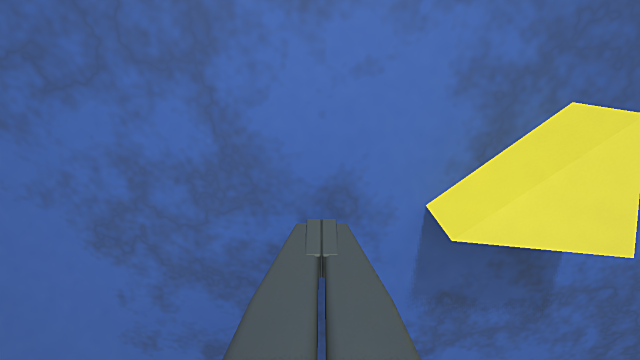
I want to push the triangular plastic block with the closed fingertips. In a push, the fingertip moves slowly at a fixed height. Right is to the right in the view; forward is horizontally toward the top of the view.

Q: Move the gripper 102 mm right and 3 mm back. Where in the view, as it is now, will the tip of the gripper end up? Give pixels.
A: (601, 238)

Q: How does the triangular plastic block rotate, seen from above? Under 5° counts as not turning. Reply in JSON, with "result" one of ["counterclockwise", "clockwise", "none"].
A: {"result": "none"}

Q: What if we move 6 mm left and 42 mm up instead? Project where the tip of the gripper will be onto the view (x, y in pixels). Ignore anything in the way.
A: (295, 327)
